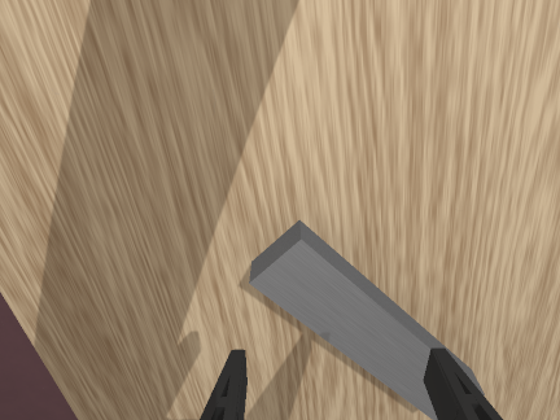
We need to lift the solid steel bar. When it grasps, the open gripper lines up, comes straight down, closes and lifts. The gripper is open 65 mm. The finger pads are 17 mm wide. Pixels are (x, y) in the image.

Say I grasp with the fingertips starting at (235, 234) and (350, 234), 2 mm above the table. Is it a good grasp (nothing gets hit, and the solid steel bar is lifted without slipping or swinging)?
No
